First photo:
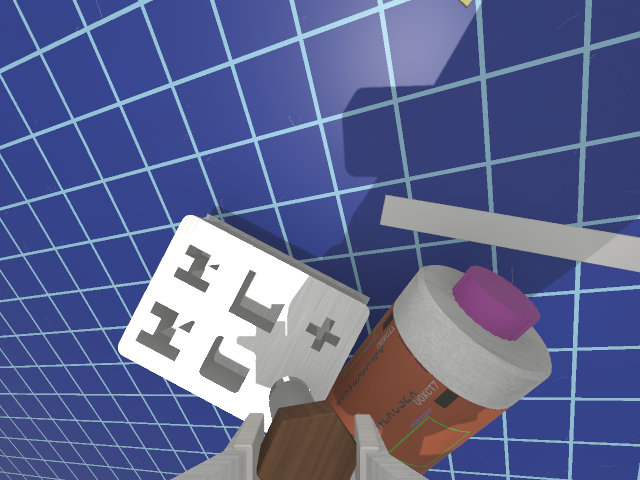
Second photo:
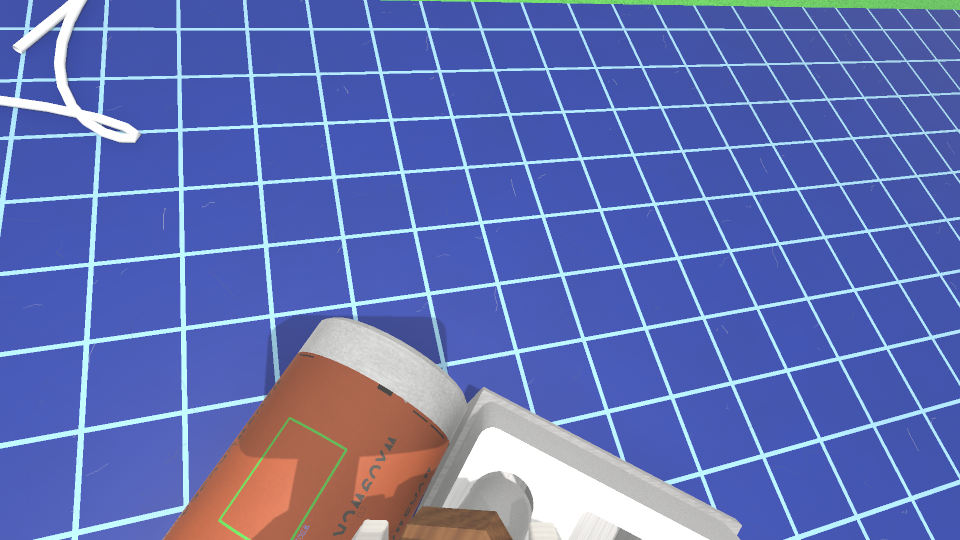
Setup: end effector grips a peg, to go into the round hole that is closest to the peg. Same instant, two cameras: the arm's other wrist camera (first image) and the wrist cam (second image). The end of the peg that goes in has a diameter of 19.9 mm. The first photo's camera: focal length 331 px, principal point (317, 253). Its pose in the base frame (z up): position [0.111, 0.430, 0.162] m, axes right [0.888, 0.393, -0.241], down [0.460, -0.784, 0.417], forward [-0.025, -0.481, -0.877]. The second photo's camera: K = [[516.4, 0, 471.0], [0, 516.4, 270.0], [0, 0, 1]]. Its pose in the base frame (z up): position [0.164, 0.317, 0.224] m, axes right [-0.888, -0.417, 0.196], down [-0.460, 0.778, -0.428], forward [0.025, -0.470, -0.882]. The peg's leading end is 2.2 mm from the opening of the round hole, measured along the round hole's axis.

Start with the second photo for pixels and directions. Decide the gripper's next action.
Swing the peg's rear end 15° right, pivoting on its tip. Then slide it straight in.
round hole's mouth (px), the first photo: (290, 397)
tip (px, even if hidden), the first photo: (289, 399)
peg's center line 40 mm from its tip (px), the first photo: (306, 449)
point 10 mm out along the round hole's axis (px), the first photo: (287, 407)
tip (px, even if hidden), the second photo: (500, 507)
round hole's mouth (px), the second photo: (500, 504)
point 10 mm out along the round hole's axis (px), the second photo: (501, 519)
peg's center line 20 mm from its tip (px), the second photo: (482, 539)
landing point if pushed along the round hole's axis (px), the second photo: (500, 504)
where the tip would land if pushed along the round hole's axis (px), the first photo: (290, 397)
